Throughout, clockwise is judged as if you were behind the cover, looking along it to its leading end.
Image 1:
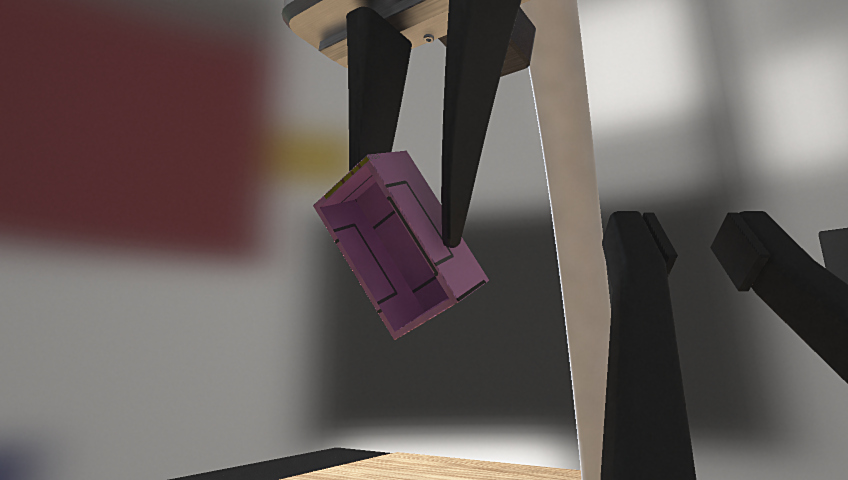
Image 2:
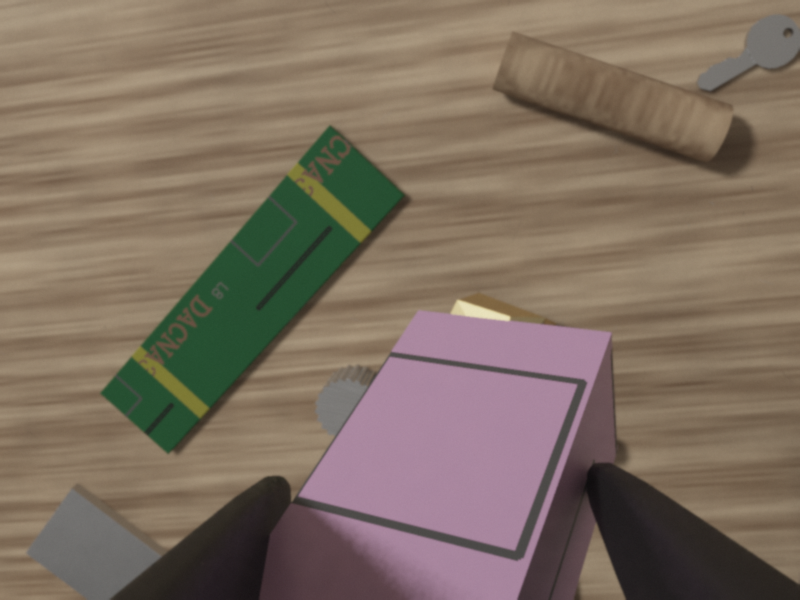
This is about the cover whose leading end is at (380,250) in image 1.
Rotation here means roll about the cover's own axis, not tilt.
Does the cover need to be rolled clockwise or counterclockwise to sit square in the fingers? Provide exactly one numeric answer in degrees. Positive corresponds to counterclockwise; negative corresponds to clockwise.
25

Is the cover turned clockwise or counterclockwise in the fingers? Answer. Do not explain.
Clockwise

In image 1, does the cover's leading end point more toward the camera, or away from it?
Toward
